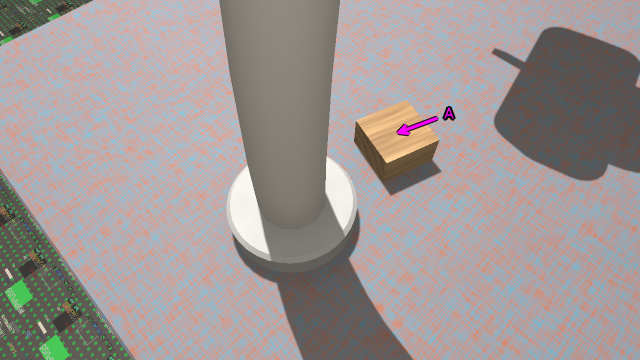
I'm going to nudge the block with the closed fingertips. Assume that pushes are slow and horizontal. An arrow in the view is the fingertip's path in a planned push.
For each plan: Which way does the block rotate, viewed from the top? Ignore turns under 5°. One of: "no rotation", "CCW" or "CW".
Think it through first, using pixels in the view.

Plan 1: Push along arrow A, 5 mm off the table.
Center of mass: [394, 140]
Path: [436, 118] to [399, 132]
Looking along the push, its line passes 11 mm right of the center of mass.
Pushing on the right turns it counterclockwise.
Answer: CCW
